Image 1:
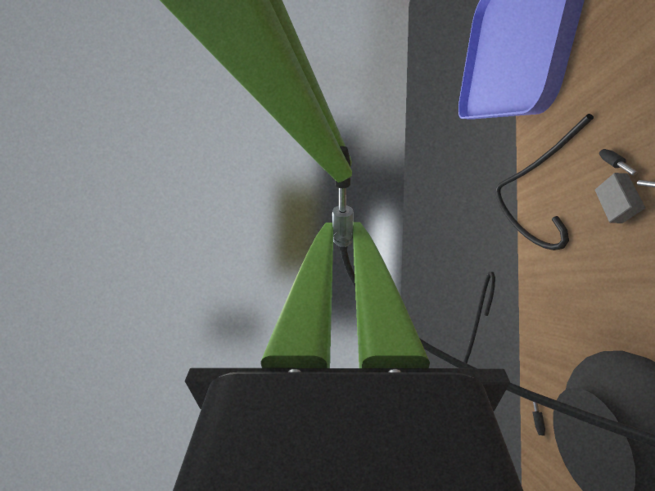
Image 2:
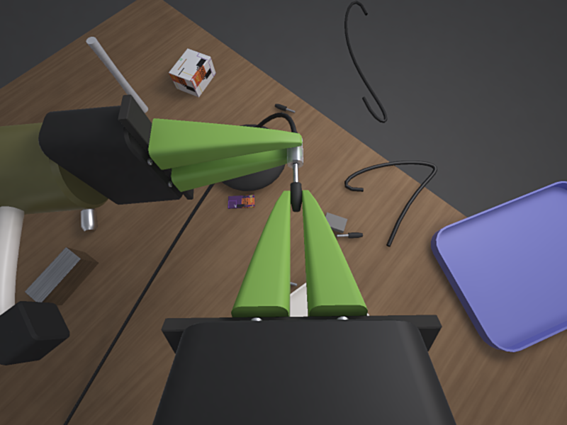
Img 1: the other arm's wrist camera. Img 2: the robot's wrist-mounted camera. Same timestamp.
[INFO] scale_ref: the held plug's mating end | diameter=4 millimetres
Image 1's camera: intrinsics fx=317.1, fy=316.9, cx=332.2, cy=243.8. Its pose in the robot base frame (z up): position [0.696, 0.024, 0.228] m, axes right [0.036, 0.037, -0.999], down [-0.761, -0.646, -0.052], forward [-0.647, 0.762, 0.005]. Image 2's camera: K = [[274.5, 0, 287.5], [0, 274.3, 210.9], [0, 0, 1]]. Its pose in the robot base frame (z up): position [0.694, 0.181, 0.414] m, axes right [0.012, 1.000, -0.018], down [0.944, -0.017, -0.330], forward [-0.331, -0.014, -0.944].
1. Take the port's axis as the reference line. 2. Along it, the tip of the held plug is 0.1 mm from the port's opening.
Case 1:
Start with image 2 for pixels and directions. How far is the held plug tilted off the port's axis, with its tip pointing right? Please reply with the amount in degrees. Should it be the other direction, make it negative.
0
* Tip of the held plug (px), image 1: (342, 210)
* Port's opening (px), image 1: (342, 211)
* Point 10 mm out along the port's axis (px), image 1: (342, 196)
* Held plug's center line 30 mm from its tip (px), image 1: (342, 165)
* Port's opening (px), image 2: (295, 164)
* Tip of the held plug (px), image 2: (295, 164)
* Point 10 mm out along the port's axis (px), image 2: (295, 175)
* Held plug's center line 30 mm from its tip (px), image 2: (296, 198)
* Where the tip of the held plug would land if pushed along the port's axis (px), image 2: (295, 164)
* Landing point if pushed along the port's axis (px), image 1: (342, 211)
